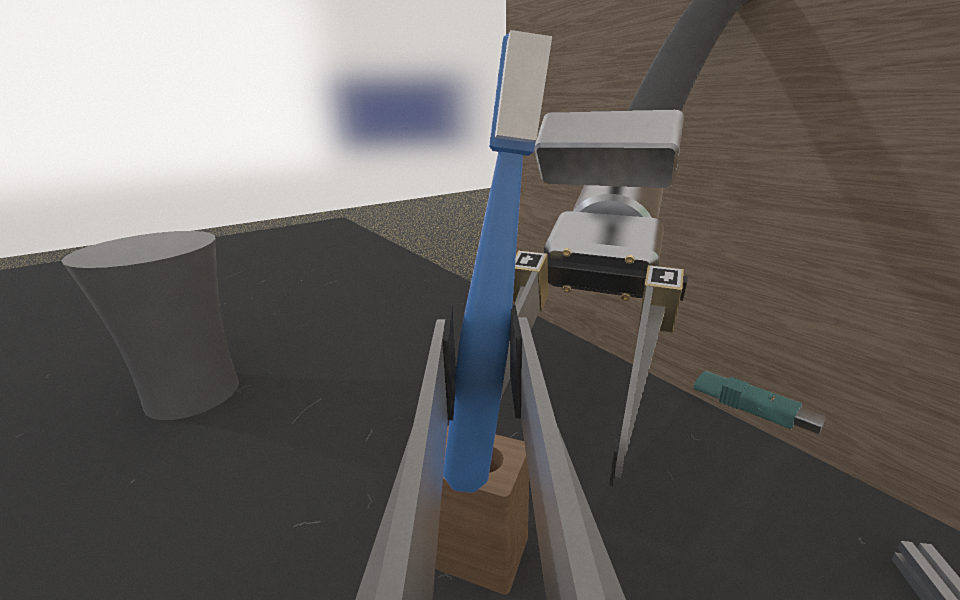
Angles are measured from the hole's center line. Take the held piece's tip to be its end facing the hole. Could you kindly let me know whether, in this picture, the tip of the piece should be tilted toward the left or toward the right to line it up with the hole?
The tip should be tilted toward the right.

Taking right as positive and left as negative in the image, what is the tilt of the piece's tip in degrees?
-9.1°

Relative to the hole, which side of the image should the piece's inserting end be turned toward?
Right

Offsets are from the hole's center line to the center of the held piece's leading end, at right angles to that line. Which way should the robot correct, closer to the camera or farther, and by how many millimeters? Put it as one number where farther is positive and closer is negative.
+20.0 mm

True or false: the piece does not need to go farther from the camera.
False

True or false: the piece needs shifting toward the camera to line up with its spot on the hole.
False

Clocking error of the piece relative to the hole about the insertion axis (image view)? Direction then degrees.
CCW 22.2 deg

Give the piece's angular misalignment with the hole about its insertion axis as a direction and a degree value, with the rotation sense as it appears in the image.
anticlockwise 22.2 deg

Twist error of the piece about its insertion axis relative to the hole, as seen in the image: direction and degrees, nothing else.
counterclockwise 22.2°

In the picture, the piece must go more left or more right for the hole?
More right

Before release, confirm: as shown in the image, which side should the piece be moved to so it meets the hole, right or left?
Right

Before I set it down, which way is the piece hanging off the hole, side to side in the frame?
Left

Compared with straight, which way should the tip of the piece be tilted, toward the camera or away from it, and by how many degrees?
Away from the camera, 7.1°
